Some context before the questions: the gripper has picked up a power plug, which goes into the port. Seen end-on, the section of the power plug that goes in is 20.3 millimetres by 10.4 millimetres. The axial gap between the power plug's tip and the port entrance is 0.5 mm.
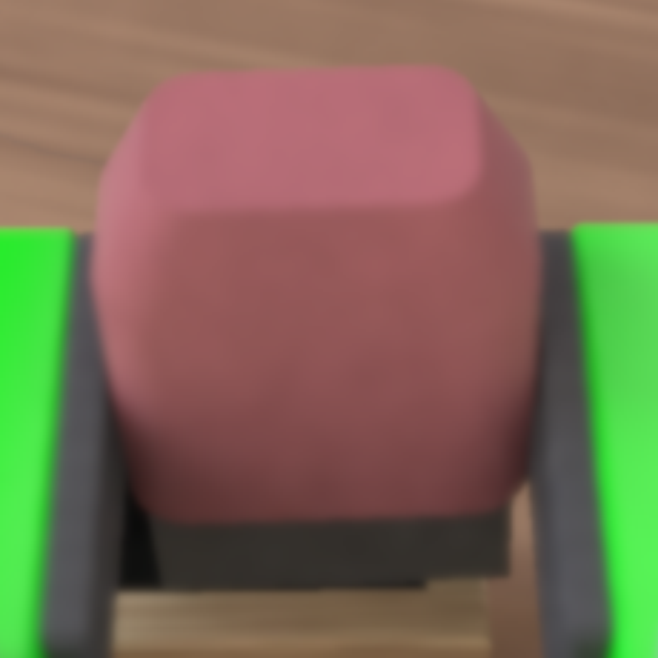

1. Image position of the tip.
(335, 513)
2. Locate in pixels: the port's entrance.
(253, 517)
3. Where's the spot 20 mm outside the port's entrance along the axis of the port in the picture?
(241, 303)
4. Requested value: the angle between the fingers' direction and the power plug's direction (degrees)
90.8°
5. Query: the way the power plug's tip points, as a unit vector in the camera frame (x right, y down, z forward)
[0.02, 0.65, 0.76]
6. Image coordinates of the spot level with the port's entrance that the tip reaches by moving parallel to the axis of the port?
(335, 518)
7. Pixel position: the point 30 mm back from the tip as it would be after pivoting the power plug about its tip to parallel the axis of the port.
(335, 168)
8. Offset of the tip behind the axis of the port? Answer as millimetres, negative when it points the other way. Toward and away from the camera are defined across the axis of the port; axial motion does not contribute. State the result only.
0
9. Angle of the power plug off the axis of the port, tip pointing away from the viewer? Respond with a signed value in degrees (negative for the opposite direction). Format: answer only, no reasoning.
-0.8
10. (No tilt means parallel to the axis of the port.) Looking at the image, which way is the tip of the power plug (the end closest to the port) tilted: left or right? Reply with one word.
right
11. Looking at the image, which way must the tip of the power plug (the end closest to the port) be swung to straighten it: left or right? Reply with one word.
left
